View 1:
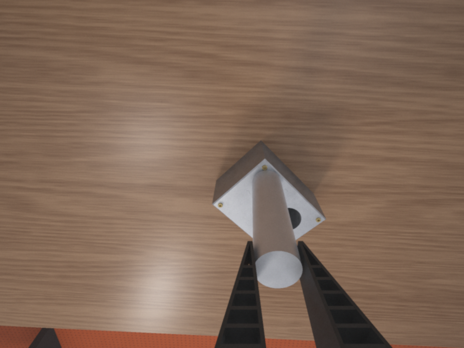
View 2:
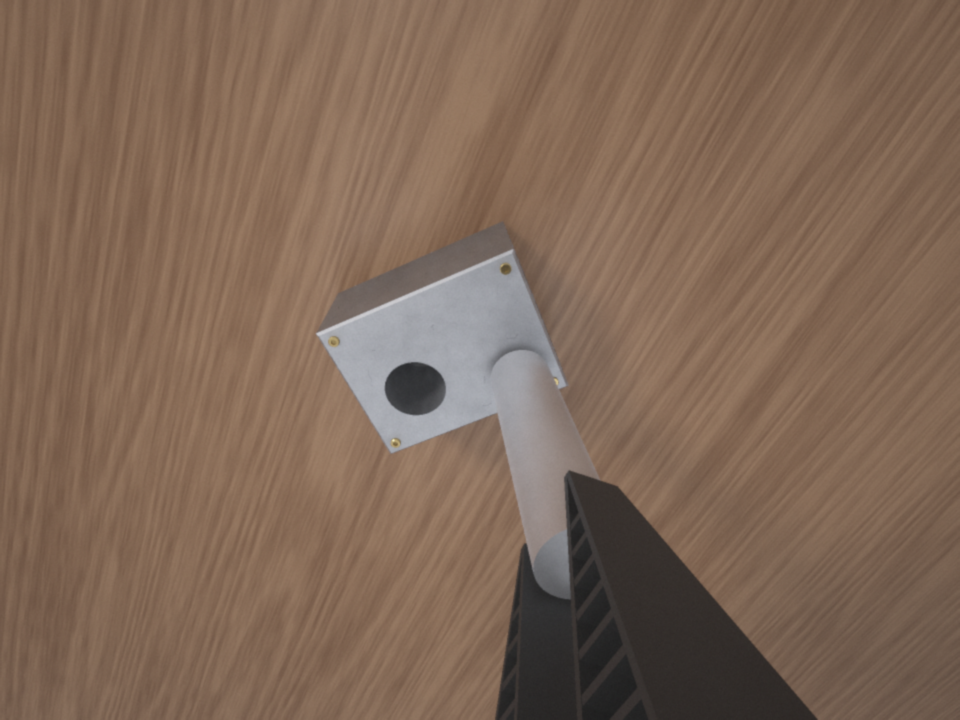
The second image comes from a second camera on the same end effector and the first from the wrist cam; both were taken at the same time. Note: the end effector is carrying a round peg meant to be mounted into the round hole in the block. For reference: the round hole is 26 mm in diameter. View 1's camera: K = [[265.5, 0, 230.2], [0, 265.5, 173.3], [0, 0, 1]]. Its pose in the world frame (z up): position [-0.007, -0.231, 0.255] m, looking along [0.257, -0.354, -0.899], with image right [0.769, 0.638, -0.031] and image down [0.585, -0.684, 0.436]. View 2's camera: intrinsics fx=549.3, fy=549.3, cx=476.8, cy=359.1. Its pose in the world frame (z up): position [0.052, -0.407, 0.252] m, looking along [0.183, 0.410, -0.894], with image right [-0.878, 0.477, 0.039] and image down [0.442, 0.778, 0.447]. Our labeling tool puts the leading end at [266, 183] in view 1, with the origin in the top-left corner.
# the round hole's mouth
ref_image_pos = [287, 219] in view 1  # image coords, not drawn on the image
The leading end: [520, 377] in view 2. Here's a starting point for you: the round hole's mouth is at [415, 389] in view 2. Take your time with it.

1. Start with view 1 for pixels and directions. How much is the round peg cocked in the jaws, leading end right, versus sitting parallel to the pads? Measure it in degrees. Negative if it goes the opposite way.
4
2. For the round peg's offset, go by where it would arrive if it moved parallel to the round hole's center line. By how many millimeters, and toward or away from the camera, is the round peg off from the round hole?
43 mm toward the camera.
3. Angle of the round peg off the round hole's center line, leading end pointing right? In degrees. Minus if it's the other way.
1
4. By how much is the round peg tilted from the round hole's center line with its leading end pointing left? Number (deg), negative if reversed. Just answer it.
-1
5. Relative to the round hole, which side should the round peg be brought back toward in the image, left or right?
Right
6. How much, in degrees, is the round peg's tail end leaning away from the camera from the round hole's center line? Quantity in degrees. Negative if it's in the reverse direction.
-2
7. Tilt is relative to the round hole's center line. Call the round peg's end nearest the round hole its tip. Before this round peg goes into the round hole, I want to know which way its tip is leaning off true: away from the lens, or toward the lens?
Away from the lens
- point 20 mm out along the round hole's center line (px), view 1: [291, 233]
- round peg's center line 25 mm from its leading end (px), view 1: [268, 197]
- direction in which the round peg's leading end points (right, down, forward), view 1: [0.07, -0.41, 0.91]
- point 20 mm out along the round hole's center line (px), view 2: [412, 414]
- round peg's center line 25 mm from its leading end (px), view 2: [530, 407]
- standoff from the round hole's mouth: 2 mm
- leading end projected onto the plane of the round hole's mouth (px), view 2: [519, 375]
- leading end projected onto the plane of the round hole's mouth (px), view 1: [266, 182]
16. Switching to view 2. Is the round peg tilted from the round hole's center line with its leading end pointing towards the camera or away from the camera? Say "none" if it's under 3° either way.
none
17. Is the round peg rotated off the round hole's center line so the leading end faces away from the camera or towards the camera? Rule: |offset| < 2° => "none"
none
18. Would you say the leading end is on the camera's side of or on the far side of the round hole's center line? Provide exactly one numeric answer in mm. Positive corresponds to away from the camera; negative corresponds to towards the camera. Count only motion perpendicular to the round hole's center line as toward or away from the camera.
-4
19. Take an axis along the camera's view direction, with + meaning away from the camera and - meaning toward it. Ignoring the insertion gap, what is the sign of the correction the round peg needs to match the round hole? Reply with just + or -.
+
